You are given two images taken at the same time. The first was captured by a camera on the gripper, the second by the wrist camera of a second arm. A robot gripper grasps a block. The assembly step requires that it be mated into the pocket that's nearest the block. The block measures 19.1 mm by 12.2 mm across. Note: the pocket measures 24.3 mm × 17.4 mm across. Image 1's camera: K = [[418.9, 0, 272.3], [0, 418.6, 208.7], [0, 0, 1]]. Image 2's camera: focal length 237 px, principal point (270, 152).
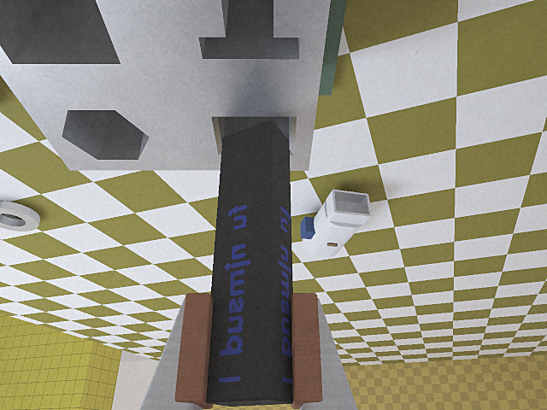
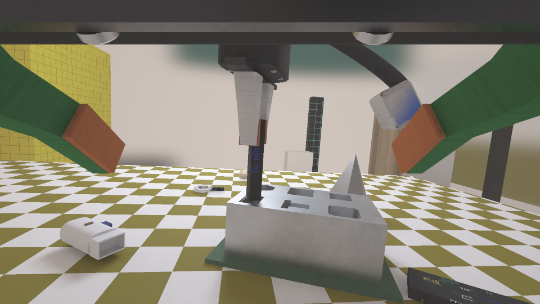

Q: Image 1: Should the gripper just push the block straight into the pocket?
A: Not yet. Turn the block 28° clockwise, as seen from its back end. Then slide it straight in.

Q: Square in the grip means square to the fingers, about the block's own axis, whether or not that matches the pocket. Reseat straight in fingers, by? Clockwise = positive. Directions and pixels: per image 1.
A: +28°

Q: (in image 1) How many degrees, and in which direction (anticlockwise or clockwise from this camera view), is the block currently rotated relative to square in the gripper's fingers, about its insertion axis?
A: 28°, anticlockwise
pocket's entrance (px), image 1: (255, 137)
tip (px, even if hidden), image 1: (256, 138)
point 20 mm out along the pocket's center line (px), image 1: (253, 185)
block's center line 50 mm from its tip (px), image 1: (252, 277)
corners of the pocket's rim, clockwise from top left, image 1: (216, 120), (291, 120), (289, 152), (222, 152)
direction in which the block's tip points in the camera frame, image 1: [0.00, -0.87, 0.49]
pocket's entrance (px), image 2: (251, 199)
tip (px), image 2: (253, 198)
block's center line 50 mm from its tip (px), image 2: (255, 150)
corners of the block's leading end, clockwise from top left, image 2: (246, 195), (256, 195), (260, 200), (249, 200)
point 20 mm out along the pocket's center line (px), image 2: (252, 180)
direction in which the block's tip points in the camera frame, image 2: [-0.06, 0.99, 0.11]
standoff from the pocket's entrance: 1.7 mm
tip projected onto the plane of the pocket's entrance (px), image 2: (253, 199)
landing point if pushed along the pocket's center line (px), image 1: (256, 134)
